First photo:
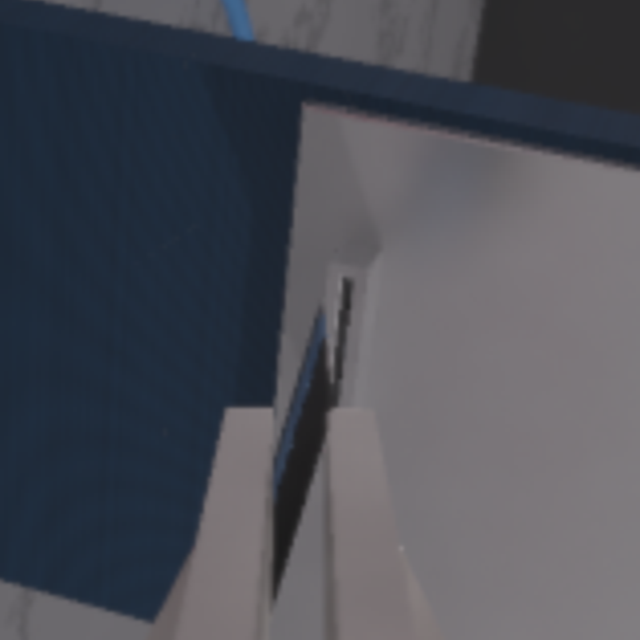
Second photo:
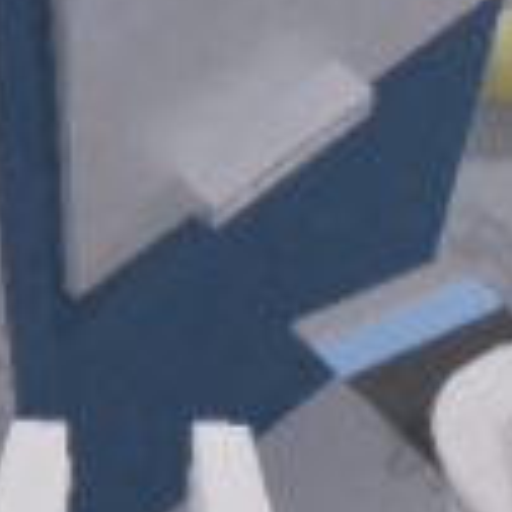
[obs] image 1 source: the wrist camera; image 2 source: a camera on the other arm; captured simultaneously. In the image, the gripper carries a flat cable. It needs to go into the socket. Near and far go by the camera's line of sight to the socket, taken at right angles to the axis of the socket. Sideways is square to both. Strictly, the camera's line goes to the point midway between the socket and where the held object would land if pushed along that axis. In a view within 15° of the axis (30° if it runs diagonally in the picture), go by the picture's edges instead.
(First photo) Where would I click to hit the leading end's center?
(293, 398)

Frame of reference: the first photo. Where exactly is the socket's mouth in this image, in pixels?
(337, 366)

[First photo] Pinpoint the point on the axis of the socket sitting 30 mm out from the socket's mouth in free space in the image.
(250, 510)

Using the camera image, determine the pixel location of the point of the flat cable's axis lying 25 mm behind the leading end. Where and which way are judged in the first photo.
(296, 511)

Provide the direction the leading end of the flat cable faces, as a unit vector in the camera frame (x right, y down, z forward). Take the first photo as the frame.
[-0.03, -0.28, 0.96]

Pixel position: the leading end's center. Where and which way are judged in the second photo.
(370, 291)

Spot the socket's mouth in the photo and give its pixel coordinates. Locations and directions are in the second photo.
(294, 159)

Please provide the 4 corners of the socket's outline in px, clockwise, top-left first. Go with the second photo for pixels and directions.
(224, 208), (362, 106), (361, 112), (224, 214)

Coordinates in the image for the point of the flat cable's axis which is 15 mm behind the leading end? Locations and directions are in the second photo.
(455, 367)

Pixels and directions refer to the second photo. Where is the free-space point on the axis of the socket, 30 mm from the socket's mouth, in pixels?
(485, 326)

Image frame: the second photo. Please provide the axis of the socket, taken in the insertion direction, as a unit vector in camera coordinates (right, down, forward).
[-0.67, -0.62, 0.41]

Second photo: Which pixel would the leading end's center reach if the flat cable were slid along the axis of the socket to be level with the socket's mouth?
(255, 187)

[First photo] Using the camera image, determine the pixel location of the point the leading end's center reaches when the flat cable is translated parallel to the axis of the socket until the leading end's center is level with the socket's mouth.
(344, 318)

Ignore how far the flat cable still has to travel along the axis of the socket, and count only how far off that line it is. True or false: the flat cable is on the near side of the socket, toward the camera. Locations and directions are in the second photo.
True

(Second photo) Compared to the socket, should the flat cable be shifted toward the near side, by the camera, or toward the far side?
Toward the far side, 3.2 mm.

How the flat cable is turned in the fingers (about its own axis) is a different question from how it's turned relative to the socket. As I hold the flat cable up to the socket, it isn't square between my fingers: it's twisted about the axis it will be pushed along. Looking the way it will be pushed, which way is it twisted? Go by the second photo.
Clockwise

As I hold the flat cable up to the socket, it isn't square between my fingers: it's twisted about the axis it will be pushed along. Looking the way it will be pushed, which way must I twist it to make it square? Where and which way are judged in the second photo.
Counterclockwise

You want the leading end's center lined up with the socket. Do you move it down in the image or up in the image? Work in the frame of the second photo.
up

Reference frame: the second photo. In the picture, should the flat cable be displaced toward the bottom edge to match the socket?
No

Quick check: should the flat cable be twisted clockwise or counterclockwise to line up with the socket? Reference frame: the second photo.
counterclockwise

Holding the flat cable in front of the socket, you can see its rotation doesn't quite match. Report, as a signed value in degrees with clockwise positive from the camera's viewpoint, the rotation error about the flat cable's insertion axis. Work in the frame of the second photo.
+9 degrees

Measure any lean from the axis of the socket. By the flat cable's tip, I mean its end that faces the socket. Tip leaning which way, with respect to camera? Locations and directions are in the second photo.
Away from the camera.

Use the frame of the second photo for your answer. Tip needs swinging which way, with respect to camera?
Toward the camera.

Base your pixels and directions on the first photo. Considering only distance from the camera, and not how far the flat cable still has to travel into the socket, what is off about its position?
It is too close to the camera

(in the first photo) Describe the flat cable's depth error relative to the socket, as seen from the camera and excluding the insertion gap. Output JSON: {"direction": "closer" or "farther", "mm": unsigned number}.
{"direction": "closer", "mm": 5.9}
